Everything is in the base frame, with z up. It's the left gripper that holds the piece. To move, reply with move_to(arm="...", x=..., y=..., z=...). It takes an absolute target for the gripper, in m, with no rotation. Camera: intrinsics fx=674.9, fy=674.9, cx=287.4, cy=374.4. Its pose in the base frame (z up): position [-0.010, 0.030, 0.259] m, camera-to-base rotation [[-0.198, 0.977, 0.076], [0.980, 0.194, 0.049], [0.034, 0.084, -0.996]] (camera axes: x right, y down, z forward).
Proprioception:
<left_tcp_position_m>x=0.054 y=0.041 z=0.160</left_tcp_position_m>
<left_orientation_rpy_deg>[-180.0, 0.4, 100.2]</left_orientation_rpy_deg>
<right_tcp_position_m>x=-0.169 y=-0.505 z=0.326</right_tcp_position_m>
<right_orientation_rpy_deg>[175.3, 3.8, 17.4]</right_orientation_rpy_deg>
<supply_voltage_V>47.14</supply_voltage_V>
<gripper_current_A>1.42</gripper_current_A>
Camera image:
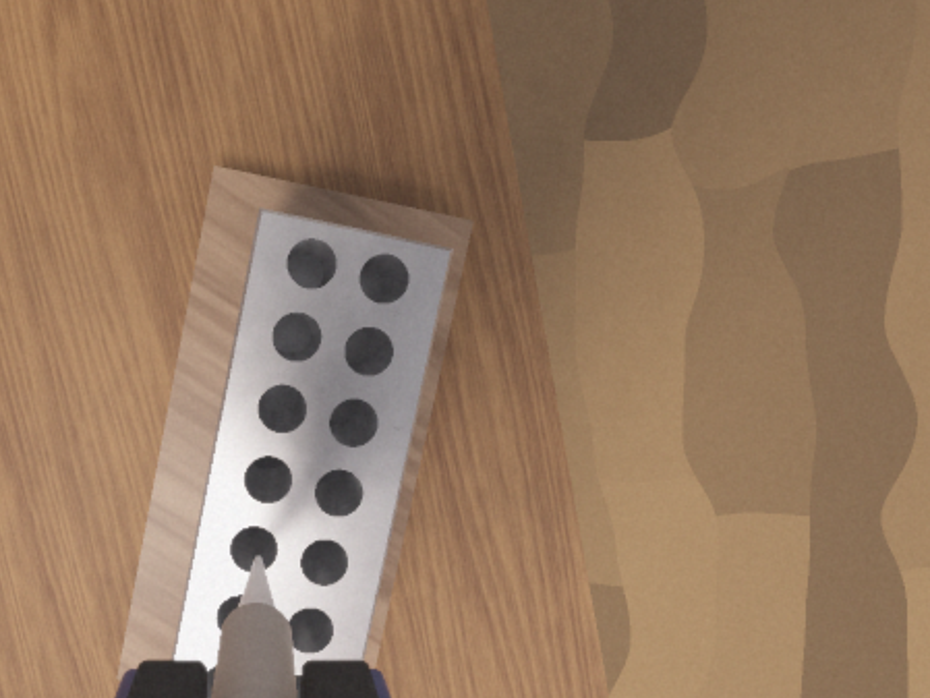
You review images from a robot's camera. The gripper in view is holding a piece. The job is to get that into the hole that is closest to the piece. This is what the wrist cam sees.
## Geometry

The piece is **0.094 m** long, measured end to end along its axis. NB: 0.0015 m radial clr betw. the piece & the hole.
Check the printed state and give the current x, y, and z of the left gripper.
x=0.054 y=0.041 z=0.160
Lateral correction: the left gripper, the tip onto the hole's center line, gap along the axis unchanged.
move_to(arm="left", x=0.054, y=0.040, z=0.160)
